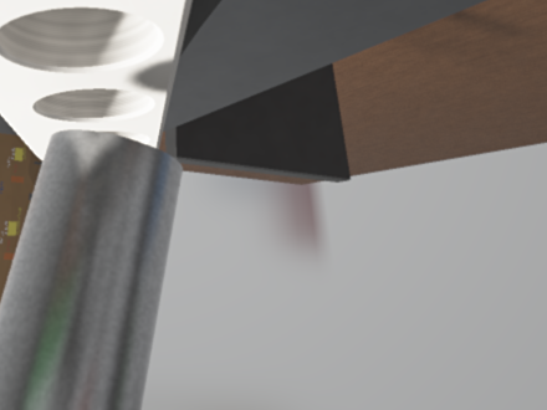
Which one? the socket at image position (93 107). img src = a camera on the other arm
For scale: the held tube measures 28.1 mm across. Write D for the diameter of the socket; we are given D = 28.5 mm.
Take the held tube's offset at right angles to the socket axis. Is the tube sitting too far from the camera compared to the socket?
No
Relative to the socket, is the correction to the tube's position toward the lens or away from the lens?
Away from the lens
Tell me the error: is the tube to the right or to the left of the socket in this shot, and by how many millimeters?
To the right, 4.5 millimeters
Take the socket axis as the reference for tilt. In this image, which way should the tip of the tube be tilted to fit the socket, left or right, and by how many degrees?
Left, 15.5 degrees
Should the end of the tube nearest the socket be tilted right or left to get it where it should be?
left
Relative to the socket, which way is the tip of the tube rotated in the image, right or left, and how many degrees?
Right, 15.5 degrees
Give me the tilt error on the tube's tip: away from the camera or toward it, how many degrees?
Away from the camera, 5.4°
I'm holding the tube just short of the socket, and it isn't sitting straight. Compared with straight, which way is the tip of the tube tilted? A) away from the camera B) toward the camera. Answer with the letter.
A
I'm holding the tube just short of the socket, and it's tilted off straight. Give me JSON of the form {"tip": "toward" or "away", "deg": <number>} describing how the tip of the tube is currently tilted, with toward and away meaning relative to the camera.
{"tip": "away", "deg": 5.4}
